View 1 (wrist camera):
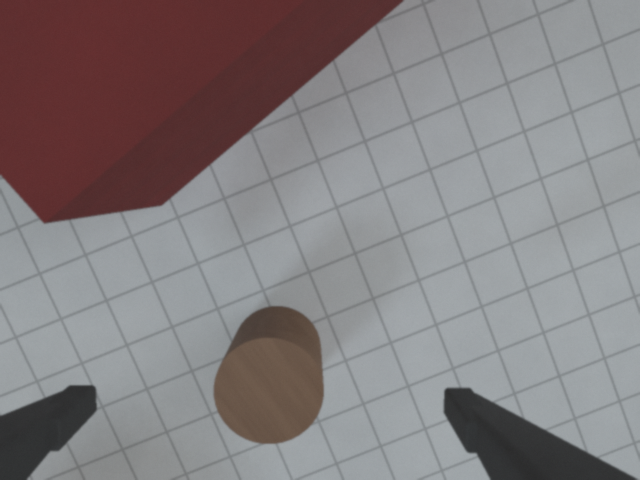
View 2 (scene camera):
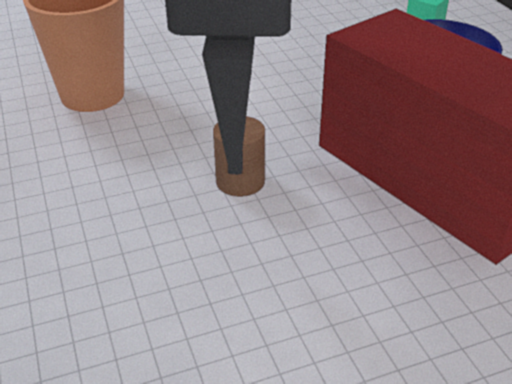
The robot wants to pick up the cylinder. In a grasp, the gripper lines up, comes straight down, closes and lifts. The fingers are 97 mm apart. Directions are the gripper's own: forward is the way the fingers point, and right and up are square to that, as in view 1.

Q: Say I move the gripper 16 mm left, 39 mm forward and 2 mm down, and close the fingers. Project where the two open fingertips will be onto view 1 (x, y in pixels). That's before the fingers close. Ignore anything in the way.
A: [96, 359] and [370, 361]

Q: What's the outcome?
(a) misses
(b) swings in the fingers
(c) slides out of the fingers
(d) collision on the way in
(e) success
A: e

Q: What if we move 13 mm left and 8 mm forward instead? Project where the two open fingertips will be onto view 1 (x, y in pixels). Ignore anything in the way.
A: [64, 386] and [393, 389]

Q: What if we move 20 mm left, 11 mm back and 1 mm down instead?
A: [4, 417] and [379, 419]
